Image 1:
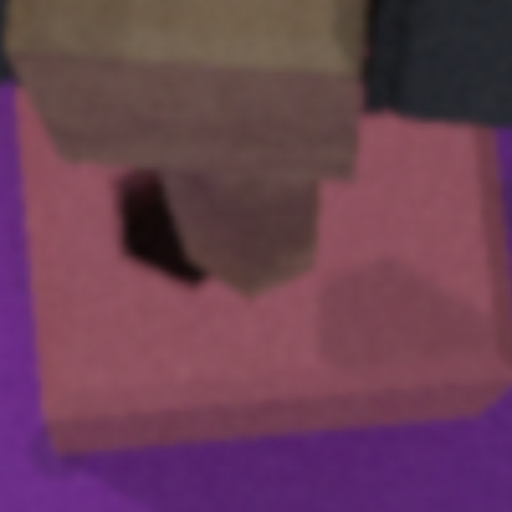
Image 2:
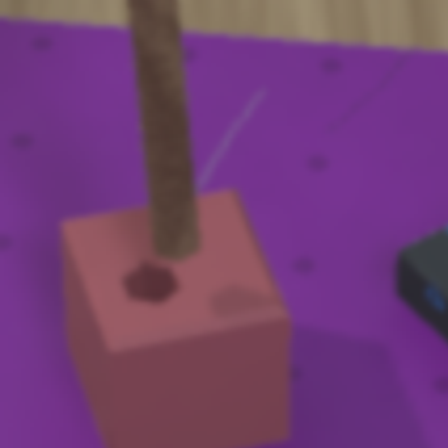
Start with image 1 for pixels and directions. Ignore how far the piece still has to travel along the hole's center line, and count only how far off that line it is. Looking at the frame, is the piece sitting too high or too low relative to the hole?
Too low
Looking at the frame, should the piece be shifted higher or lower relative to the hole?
Higher
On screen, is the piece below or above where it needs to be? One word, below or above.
below
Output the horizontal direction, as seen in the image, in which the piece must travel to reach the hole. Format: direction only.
left
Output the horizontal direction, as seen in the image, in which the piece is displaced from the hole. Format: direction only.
right
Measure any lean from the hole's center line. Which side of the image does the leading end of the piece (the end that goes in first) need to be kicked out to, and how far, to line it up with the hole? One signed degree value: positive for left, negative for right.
3°
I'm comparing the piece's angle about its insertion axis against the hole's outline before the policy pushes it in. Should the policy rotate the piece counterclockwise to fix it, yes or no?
Yes.
